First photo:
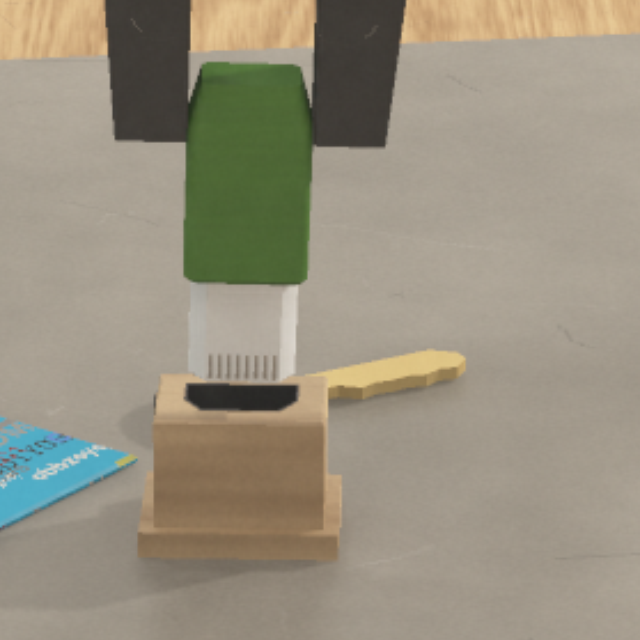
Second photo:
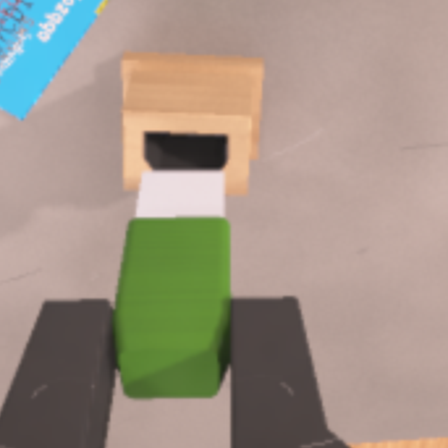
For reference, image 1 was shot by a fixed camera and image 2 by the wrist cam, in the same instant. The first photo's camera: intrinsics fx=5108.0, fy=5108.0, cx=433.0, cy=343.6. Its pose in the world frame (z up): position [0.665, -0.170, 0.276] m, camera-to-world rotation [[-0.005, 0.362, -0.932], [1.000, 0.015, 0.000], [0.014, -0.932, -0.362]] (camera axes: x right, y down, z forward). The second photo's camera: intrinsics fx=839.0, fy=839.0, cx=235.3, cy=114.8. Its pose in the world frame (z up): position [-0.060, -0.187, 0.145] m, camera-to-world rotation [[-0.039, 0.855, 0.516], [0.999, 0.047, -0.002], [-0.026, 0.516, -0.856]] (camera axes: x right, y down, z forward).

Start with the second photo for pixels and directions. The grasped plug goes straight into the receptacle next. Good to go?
No. Roll the grasped plug 3° clockwise, as seen from its rear end. Shift the grasped plug 1 mm to the left and 4 mm nearer to the camera. Then push it straight in.
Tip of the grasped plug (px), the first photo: (241, 371)
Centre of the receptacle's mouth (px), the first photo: (241, 397)
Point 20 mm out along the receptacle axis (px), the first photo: (241, 258)
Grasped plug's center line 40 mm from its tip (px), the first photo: (251, 87)
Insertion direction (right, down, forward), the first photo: [-0.01, 0.93, 0.36]
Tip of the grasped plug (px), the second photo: (184, 190)
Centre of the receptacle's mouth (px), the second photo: (185, 155)
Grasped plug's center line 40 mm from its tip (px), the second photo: (170, 364)
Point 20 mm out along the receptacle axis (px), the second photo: (176, 225)
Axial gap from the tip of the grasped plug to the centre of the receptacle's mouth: 5 mm
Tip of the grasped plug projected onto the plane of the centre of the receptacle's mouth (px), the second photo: (186, 173)
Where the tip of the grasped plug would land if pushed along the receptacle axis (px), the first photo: (241, 408)

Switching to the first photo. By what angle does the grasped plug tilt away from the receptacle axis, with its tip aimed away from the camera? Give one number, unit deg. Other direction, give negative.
0
